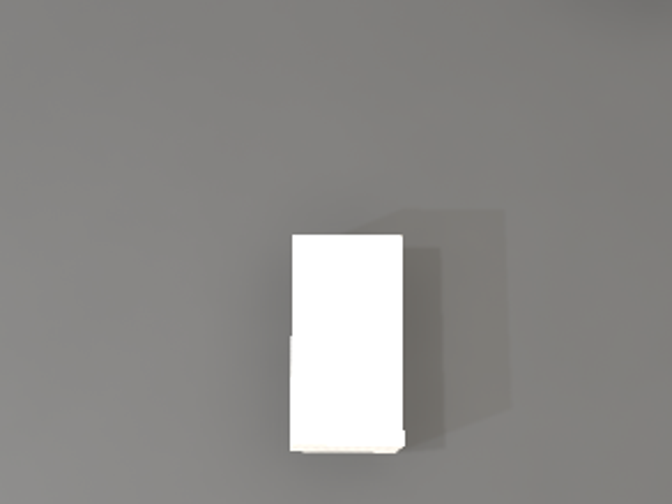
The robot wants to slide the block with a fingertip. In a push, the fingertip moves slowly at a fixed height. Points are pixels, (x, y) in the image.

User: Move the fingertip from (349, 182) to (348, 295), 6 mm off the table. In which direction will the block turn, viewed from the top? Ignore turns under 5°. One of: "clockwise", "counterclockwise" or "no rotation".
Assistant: no rotation
